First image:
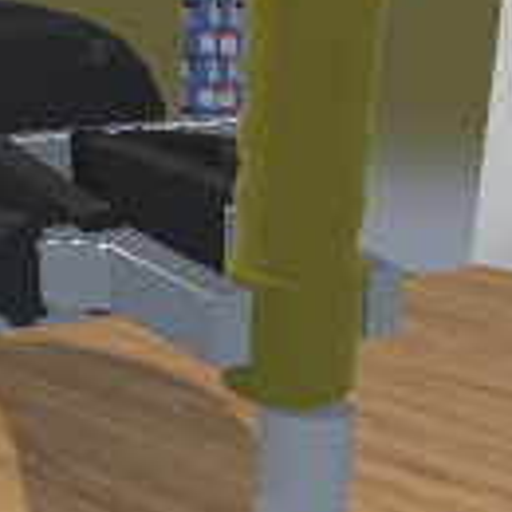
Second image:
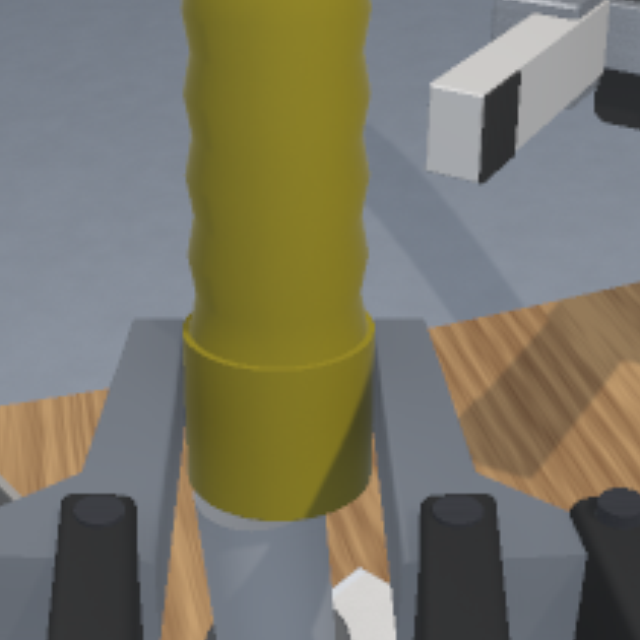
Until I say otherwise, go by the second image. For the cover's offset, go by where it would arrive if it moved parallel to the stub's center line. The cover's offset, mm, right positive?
3 mm
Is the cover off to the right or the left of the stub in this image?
The right
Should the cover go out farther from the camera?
Yes
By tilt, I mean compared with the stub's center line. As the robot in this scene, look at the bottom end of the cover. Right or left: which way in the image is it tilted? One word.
left
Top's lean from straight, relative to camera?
8° away from the camera.
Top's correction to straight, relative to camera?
8° toward the camera.
